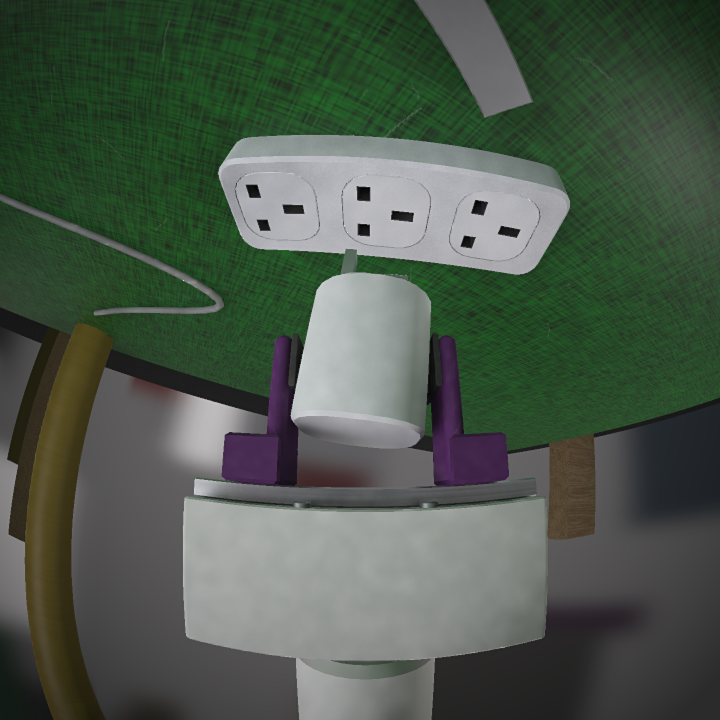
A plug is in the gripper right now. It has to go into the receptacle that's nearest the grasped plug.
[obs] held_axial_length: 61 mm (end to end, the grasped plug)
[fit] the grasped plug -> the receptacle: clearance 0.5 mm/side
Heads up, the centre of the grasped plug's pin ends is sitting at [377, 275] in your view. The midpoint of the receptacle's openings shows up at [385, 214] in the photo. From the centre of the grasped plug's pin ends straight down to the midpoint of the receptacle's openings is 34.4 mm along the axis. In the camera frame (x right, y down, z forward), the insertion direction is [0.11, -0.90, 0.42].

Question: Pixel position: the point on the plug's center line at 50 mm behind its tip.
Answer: [361, 402]
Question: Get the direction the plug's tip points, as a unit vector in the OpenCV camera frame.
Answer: [0.12, -0.90, 0.42]
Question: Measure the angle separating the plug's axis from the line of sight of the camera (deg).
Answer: 52°
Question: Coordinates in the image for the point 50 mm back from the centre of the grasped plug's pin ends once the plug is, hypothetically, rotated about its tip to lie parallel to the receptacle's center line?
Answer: [361, 402]
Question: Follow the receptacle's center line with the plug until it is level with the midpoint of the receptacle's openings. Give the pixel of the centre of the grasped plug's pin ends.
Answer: [384, 214]
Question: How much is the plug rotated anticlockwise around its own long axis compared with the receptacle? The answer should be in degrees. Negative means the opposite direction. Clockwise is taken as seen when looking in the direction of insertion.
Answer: 0
